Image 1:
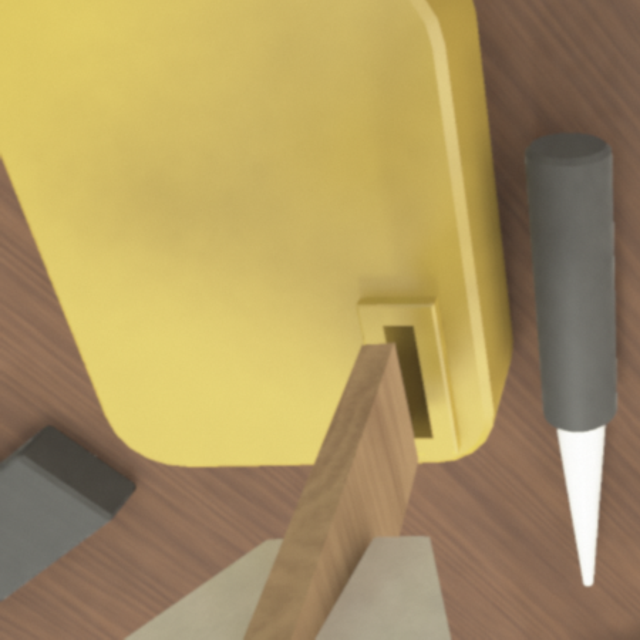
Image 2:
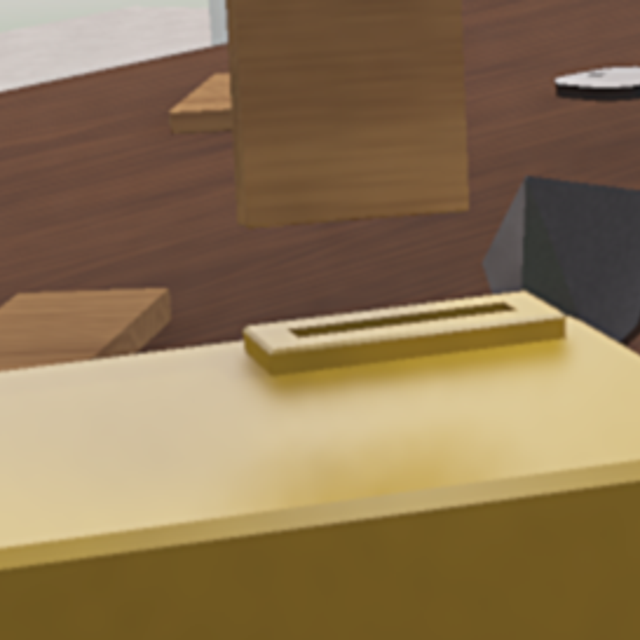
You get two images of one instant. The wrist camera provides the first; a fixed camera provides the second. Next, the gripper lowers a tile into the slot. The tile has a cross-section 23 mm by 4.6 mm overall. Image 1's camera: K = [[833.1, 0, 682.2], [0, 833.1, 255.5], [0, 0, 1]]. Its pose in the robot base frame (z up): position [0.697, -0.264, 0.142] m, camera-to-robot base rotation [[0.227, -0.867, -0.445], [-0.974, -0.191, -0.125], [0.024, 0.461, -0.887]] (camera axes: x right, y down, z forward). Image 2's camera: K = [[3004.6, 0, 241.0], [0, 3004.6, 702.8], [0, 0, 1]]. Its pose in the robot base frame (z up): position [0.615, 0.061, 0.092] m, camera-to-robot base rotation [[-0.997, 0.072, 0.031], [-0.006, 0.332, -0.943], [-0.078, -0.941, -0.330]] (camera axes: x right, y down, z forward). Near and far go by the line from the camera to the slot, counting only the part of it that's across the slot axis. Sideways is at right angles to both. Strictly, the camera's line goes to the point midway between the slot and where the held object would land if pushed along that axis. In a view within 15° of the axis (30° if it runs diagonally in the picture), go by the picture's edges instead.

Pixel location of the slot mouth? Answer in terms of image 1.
[409, 384]

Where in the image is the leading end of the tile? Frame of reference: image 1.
[391, 403]

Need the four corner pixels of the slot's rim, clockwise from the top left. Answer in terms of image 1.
[382, 325], [413, 325], [433, 438], [405, 439]

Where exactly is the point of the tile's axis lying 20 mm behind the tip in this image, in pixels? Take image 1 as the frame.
[361, 500]

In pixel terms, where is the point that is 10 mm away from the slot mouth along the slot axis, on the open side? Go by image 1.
[392, 422]

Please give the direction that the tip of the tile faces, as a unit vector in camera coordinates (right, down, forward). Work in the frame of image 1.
[-0.10, -0.49, 0.86]

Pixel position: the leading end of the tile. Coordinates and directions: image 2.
[353, 217]

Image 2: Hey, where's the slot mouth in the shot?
[402, 319]

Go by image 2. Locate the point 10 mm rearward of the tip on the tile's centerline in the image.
[348, 117]

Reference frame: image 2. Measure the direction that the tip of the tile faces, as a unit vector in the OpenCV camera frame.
[0.06, 0.97, 0.26]

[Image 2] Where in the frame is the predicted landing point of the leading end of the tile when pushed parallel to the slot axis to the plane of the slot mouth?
[360, 323]

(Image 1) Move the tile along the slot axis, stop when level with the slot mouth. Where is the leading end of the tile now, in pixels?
[410, 363]

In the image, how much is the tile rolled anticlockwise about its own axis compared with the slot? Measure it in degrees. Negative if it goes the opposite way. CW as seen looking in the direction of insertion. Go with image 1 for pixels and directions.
0

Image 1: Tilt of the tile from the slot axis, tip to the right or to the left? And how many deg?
5° left

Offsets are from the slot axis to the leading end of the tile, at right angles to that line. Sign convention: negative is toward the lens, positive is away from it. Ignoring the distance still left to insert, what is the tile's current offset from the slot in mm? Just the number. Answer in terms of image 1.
-4

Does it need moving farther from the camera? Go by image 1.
Yes.

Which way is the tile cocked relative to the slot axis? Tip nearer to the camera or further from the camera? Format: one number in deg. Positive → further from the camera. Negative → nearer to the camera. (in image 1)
0

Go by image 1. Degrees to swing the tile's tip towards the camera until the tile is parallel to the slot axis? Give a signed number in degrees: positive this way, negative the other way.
0

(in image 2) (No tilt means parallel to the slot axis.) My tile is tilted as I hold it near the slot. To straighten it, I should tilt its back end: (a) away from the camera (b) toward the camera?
b

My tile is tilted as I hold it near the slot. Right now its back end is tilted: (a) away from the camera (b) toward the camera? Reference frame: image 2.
a
